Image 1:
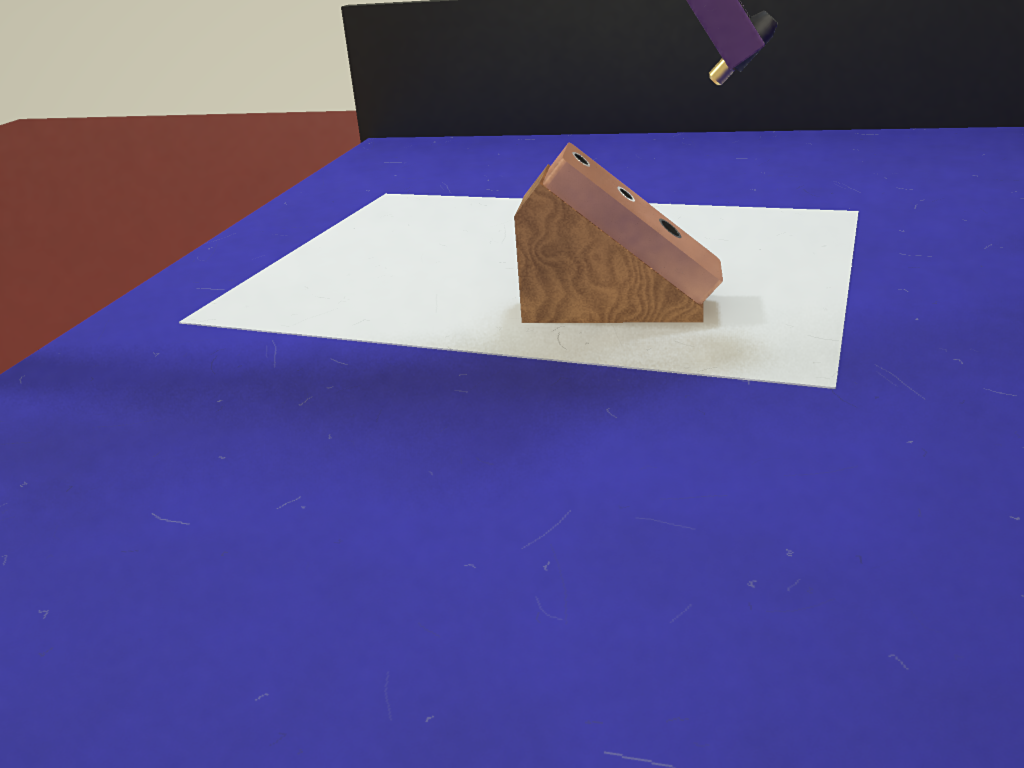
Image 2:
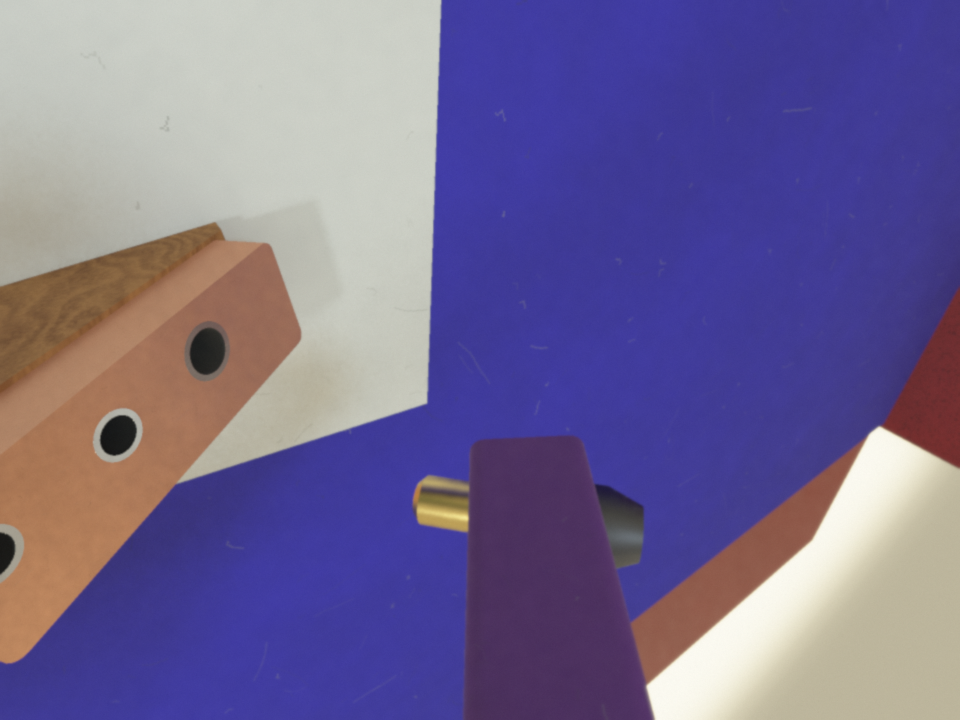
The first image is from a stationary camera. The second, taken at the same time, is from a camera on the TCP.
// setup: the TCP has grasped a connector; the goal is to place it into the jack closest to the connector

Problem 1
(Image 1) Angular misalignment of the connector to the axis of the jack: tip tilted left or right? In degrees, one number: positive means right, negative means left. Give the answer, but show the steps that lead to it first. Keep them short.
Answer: Tip at (713, 80)
30 mm back along its center line: (750, 40)
If it were straight, that would be at (748, 38)
The difference has a component of 2.5 px right
At about 1.71 px/mm, that's 2.5 / 1.71 = 1.5 mm
Its back end leans asin(1.5 / 30) = 3° that way, so its tip points left
So: -3

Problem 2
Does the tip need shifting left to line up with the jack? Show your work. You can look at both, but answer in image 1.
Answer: Tip at (713, 80), jack at (626, 194)
Gap along the axis ≈ 86.1 mm
Pushed straight in, it lands at (622, 191)
Its miss has a component of 4.4 px left
Scale that way ≈ 1.55 px/mm
Offset = 4.4 / 1.55 = 2.8 mm
So: no

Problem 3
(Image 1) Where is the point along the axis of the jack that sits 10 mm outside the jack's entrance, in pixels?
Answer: (636, 182)

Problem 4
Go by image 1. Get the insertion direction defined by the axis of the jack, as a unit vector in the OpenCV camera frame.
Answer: [-0.58, 0.67, 0.46]

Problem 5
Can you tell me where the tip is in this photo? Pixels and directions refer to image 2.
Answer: (418, 498)

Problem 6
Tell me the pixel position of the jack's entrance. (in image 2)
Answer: (118, 435)

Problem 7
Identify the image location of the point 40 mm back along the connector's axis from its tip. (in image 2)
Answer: (607, 528)

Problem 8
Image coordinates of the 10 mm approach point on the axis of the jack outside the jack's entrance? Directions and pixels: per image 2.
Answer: (149, 440)

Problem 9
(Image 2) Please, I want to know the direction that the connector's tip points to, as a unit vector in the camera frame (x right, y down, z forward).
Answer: [-0.97, -0.10, 0.22]

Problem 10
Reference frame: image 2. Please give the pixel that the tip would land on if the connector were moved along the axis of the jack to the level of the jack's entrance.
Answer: (109, 441)

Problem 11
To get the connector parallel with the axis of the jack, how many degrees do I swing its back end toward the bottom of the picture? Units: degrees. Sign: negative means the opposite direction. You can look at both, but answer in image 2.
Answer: 1

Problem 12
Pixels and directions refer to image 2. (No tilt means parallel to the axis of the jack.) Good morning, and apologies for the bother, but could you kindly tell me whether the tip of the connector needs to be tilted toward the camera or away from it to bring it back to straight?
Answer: Away

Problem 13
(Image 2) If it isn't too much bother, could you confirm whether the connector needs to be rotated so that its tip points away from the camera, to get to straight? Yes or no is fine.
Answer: Yes
